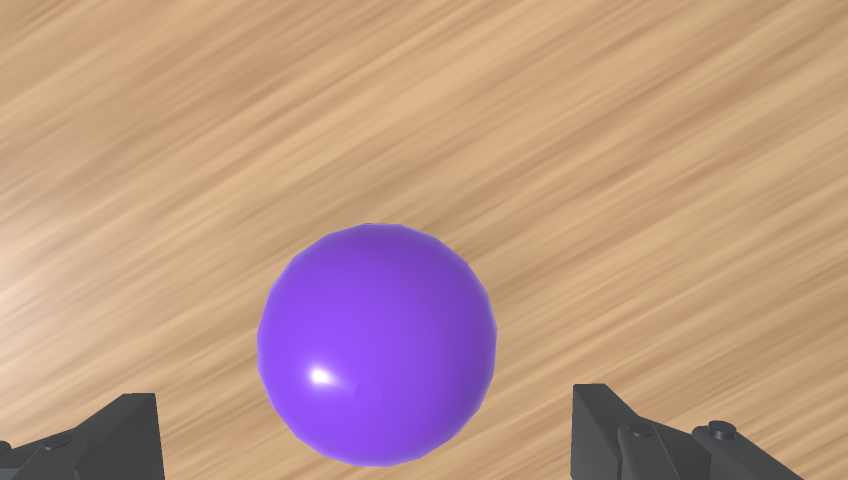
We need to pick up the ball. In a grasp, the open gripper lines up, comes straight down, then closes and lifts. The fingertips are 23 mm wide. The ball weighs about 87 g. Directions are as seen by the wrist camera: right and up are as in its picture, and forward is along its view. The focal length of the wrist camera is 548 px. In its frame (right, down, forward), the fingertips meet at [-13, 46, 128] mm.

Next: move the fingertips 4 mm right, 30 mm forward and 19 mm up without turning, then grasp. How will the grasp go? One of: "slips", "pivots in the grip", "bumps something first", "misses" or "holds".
holds

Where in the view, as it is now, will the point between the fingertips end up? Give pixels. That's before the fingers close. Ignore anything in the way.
[389, 331]
